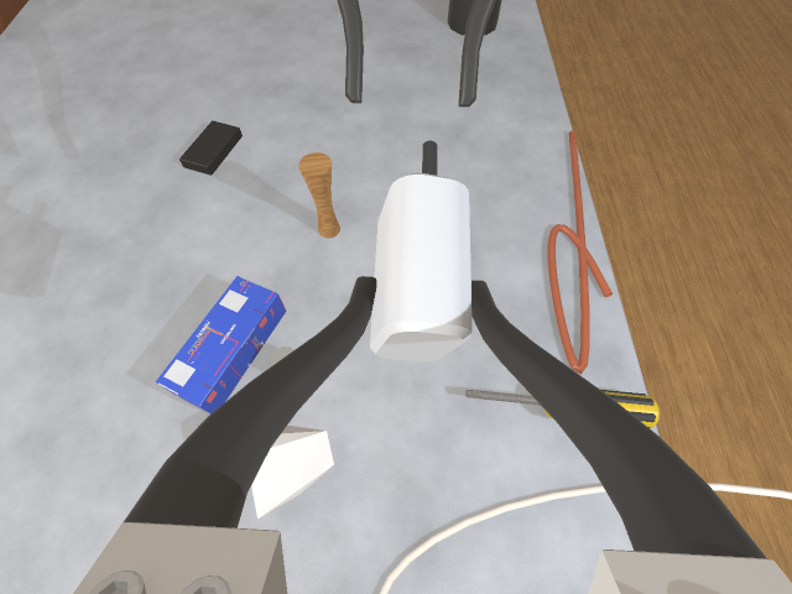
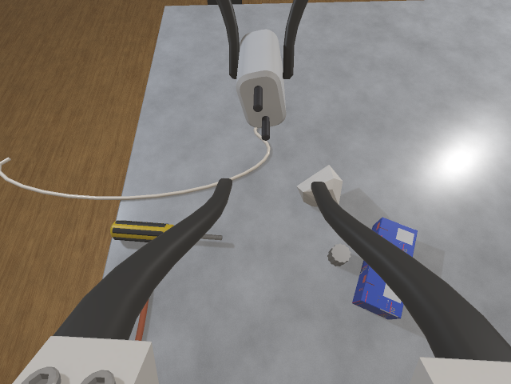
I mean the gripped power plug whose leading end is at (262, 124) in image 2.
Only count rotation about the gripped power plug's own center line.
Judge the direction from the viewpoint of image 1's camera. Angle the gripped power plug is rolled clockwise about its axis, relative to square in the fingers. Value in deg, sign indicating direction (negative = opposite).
13
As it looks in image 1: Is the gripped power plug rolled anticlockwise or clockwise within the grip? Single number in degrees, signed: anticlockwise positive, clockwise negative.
-13
